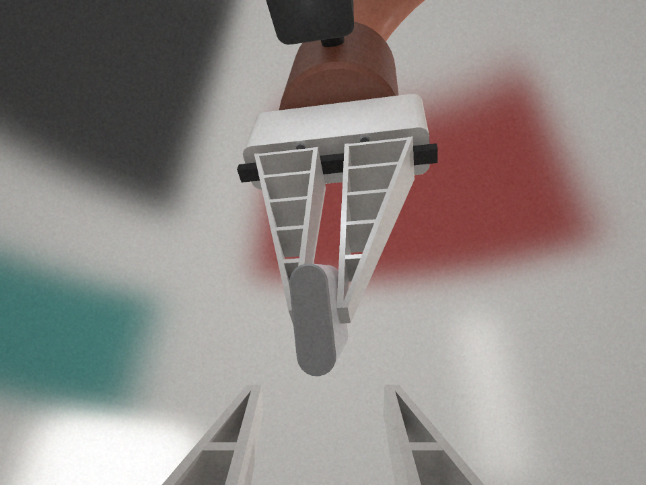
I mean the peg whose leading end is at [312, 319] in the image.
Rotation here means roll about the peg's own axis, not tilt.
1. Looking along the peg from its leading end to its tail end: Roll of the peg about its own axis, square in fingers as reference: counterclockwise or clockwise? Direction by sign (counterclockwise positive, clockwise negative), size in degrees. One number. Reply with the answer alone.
2.6

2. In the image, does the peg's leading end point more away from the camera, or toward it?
Toward

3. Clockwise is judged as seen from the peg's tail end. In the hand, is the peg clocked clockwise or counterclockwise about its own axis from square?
Clockwise
